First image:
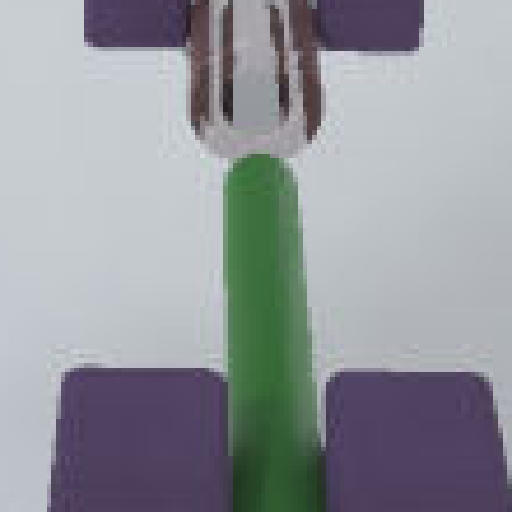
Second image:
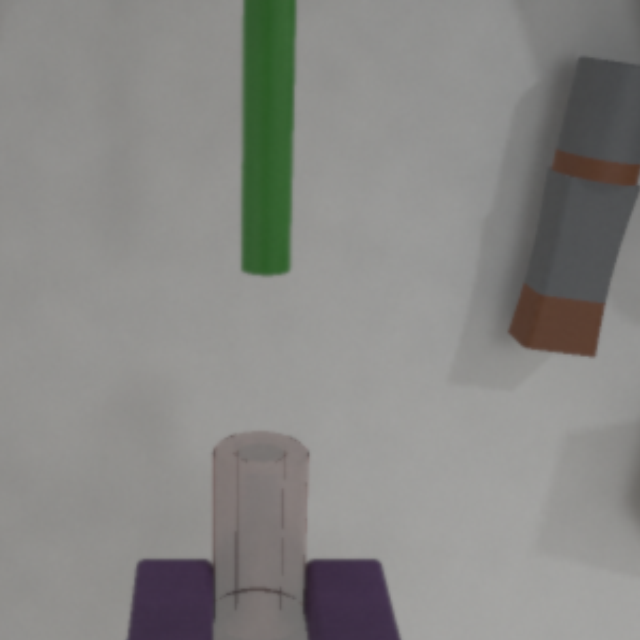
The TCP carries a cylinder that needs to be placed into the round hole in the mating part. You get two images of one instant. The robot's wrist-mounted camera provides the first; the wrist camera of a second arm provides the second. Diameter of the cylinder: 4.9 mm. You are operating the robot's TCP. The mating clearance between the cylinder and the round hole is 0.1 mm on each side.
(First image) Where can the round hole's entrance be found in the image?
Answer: [256, 105]
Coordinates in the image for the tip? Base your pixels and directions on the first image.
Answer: [260, 187]
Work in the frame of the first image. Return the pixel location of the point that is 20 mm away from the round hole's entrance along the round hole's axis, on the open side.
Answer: [261, 212]
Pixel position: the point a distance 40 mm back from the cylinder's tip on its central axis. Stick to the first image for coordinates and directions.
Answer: [276, 499]
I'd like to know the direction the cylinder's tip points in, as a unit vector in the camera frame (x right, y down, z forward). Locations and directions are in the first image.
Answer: [0.01, -0.27, 0.96]
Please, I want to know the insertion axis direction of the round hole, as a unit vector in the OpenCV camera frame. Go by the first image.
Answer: [0.01, -0.27, 0.96]
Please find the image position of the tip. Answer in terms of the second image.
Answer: [265, 269]
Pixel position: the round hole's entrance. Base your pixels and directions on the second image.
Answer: [260, 449]
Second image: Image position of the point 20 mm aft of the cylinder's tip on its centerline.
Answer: [268, 59]
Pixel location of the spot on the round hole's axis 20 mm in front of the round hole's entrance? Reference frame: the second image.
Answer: [263, 267]
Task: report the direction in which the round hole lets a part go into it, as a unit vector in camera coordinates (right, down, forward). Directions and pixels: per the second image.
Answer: [0.00, 0.95, 0.33]
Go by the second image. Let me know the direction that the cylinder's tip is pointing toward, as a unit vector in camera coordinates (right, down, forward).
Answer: [0.00, 0.95, 0.33]
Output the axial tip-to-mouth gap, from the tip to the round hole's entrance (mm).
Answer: 20.3 mm
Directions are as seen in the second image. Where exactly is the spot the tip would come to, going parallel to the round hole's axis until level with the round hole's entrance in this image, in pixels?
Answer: [262, 456]
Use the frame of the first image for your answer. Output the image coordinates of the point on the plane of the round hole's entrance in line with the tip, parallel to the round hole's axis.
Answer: [254, 82]
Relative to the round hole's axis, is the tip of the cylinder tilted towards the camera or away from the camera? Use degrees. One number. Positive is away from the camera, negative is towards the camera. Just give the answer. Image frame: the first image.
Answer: 0.0
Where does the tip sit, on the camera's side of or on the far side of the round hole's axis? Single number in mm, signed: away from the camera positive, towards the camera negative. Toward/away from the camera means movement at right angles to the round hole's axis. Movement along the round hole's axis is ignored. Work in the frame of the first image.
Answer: -1.9
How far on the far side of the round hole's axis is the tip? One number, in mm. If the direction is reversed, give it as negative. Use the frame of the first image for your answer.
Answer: -1.9
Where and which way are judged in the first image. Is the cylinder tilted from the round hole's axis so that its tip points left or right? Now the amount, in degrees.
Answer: 0.0 degrees
